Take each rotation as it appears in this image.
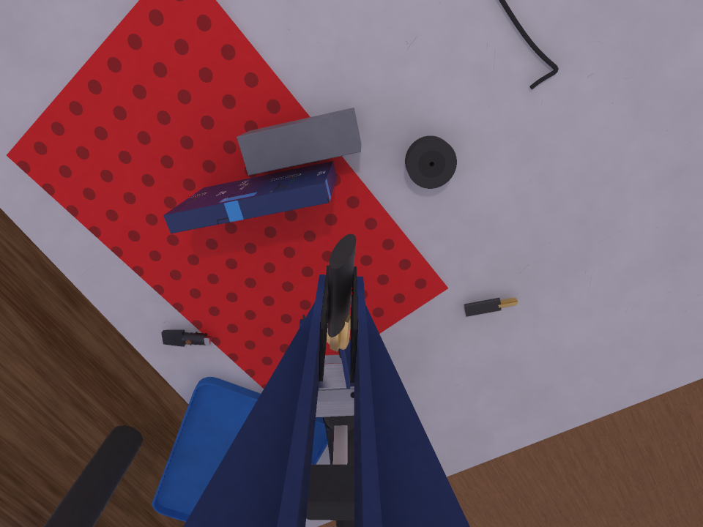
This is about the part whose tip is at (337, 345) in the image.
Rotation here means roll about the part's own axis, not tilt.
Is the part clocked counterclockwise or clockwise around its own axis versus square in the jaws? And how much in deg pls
21° clockwise

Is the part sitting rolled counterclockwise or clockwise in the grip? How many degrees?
21° clockwise
